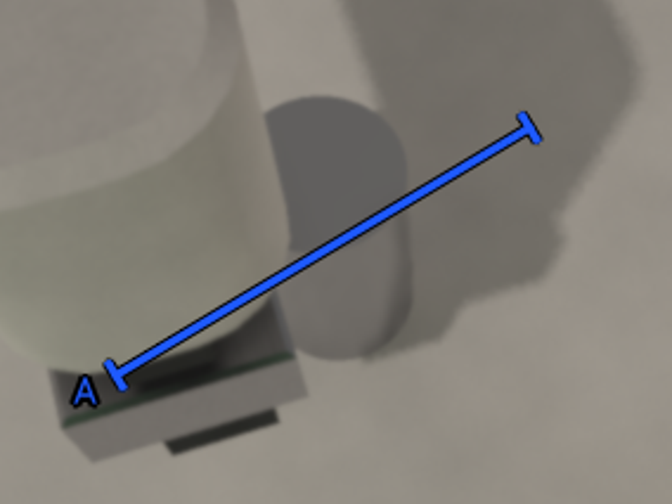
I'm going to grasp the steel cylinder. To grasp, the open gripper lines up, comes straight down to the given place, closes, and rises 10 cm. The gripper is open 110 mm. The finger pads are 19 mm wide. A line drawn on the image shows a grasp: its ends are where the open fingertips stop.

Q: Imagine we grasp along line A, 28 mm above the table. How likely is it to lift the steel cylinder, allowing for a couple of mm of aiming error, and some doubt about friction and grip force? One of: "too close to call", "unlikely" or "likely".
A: likely
